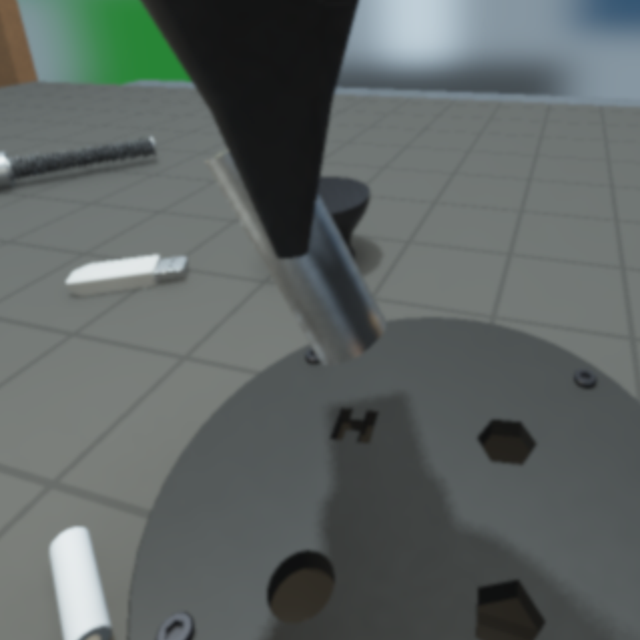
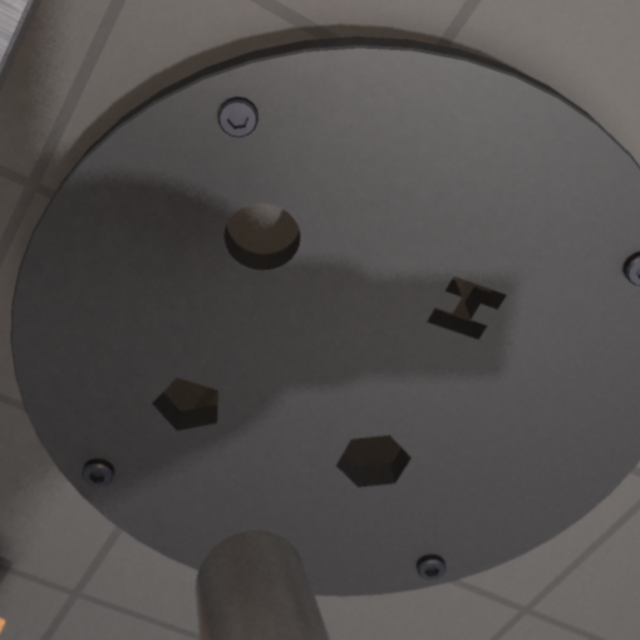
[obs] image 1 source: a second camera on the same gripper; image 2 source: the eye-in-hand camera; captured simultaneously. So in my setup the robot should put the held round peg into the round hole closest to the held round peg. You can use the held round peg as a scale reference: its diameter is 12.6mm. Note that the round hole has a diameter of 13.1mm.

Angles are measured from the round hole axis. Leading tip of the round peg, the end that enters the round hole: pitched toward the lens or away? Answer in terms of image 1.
Toward the lens
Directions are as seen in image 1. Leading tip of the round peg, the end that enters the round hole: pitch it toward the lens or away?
Away
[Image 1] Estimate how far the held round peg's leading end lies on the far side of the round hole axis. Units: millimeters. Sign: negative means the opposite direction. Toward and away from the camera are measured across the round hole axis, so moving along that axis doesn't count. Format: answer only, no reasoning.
+0.1
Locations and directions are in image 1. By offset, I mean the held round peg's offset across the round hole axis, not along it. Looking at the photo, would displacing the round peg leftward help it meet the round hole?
Yes
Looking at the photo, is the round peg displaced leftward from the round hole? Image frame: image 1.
No
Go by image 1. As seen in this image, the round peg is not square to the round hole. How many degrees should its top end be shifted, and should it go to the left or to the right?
21.2 degrees, to the right
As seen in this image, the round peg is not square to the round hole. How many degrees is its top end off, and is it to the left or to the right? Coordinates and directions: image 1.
21.2 degrees, to the left
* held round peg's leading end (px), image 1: (352, 338)
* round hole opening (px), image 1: (301, 584)
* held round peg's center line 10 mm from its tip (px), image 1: (325, 289)
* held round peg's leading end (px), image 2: (251, 584)
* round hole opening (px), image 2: (262, 237)
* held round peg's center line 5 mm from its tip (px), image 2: (257, 611)
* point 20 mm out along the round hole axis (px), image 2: (257, 305)
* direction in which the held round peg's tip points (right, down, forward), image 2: [-0.18, -0.06, 0.98]
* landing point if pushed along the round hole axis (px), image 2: (267, 304)
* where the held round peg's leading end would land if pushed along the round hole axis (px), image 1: (370, 563)
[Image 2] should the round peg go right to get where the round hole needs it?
no
